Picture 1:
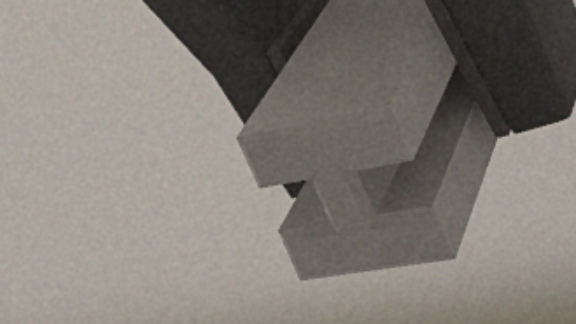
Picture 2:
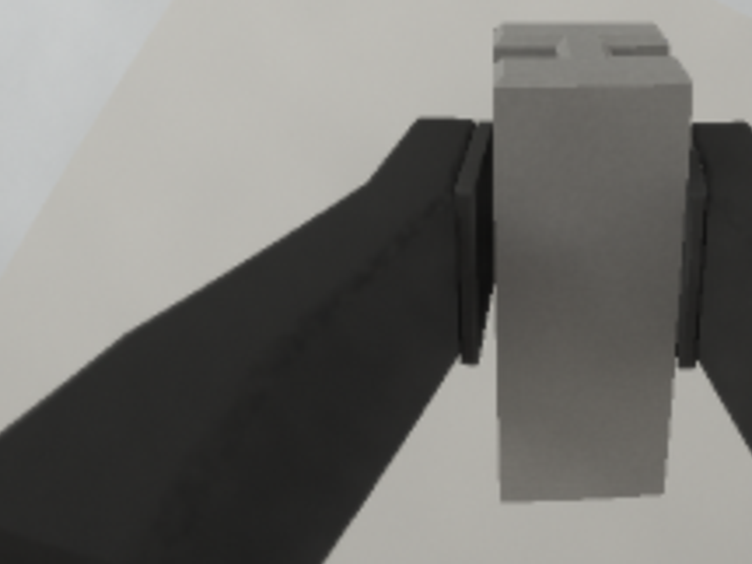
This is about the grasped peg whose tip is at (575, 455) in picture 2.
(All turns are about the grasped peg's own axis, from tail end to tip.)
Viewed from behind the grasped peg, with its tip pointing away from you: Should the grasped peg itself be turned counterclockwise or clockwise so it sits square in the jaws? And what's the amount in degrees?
clockwise, 6 degrees
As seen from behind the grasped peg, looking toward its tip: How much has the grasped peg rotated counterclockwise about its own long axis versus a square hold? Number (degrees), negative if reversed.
+6
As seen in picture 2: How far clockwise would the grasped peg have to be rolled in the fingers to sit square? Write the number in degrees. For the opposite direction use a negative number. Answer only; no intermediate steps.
+6
